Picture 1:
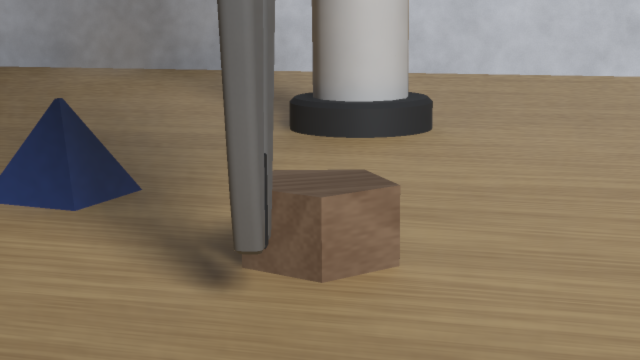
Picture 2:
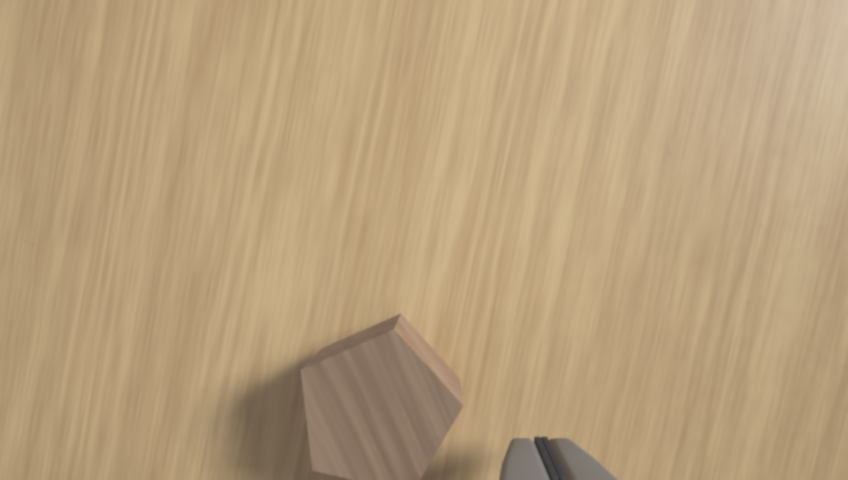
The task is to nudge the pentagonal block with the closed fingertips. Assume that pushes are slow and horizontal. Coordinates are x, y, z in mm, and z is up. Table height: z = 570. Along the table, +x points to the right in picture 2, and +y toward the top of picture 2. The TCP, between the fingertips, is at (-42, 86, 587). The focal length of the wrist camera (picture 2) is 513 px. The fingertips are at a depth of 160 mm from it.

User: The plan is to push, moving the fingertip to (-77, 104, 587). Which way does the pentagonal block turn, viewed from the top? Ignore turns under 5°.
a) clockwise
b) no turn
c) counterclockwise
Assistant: c

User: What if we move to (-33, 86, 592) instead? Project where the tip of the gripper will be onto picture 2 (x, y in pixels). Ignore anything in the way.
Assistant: (574, 456)
